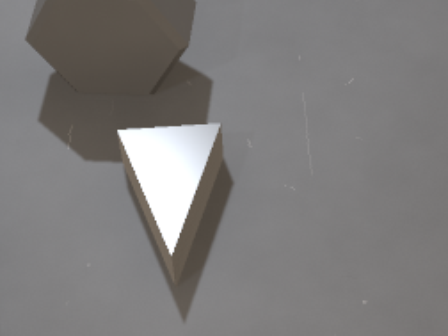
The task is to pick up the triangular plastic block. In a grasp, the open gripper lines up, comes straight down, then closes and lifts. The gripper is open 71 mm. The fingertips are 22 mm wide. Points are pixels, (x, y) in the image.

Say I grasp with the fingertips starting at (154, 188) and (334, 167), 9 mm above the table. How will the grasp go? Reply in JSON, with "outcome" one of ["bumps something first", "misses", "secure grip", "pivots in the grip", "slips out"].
{"outcome": "bumps something first"}
